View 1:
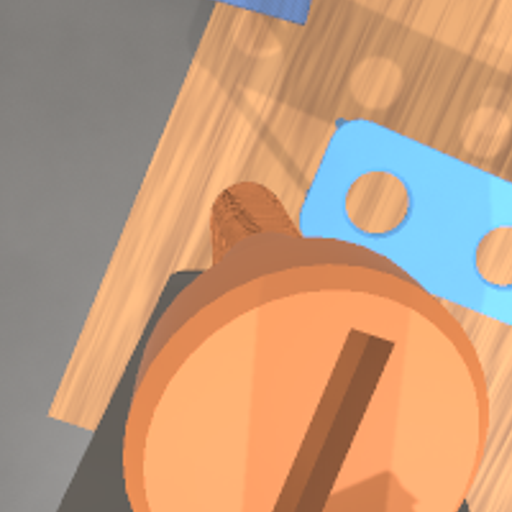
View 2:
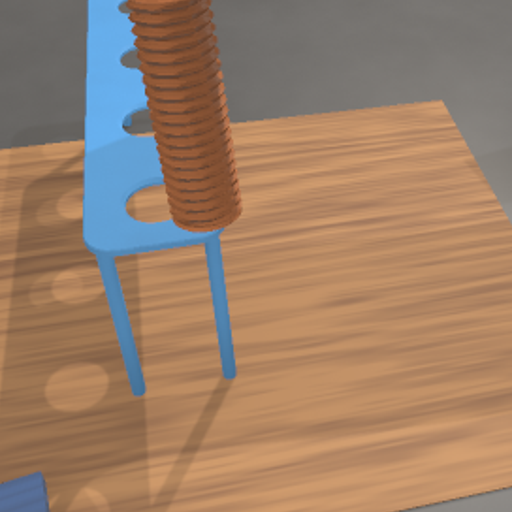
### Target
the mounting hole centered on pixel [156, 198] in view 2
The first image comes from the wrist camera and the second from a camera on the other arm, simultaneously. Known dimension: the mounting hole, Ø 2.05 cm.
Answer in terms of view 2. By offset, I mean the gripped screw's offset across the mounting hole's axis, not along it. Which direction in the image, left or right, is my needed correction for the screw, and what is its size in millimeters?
Left, 13.9 mm
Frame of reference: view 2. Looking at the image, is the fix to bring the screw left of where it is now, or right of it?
The fix is to bring it left.
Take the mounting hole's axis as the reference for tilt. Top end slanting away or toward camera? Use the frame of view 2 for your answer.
away
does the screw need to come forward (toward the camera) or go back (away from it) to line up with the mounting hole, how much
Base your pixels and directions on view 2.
back, 36.4 mm
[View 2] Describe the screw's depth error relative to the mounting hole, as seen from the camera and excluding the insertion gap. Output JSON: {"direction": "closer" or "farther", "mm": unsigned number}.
{"direction": "closer", "mm": 36.4}
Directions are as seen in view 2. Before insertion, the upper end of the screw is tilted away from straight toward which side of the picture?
Left
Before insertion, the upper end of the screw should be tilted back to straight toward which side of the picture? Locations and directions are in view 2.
Right
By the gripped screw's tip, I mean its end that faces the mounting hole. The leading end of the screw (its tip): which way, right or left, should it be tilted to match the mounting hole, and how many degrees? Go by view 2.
Left, 2°
